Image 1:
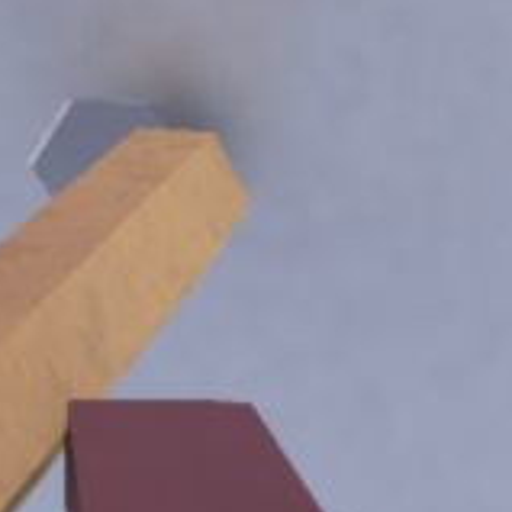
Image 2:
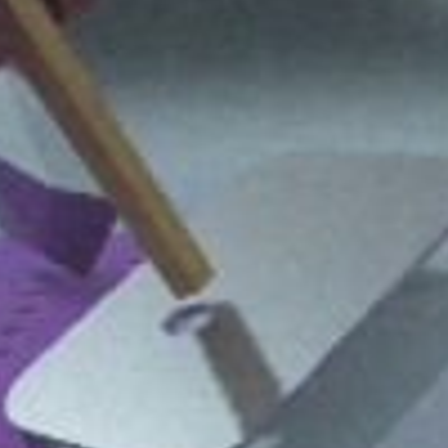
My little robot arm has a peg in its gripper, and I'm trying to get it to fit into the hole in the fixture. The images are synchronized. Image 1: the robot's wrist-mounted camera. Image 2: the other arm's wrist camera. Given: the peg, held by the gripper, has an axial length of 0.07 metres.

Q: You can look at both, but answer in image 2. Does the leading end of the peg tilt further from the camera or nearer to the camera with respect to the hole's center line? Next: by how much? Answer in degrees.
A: Further, 1°

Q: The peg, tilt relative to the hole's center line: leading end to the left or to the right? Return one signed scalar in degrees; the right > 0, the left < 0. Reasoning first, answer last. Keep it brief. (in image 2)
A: Leading end at (192, 281)
50 mm back along its center line: (30, 37)
If it were straight, that would be at (87, 2)
The difference has a component of 66.4 px to the left
At about 6.79 px/mm, that's 66.4 / 6.79 = 9.8 mm
Its tail end leans asin(9.8 / 50) = 11° that way, so its leading end points to the right
Answer: 11

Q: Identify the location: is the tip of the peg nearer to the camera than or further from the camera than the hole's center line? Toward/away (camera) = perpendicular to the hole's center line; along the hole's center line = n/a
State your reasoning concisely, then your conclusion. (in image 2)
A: Image 2: leading end at (192, 281), hole at (187, 319)
Image 1: leading end at (174, 196), hole at (108, 169)
Let g be the gap along the axis, d the offset away from image 2's camera, and s the offset to the right in image 2
s ≈ 3.1 mm
In image 2 it looks 5.5 mm out along the axis: 0.86 g + 0.51 d = 5.5
In image 1 it looks 1.1 mm out along the axis: 0.29 g - 0.8 d + 0.53 s = 1.1
Solving: g = 4.9 mm, d = 2.5 mm
Answer: Further

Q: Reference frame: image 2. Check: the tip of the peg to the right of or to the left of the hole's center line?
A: Right
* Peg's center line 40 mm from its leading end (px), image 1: (24, 351)
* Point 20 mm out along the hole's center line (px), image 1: (95, 275)
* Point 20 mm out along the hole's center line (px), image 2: (148, 220)
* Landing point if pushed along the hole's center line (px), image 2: (201, 305)
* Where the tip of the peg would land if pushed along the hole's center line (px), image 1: (175, 172)

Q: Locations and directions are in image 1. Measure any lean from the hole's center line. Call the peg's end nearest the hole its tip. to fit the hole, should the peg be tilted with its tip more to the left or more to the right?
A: left

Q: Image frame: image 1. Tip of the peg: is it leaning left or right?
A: Right.
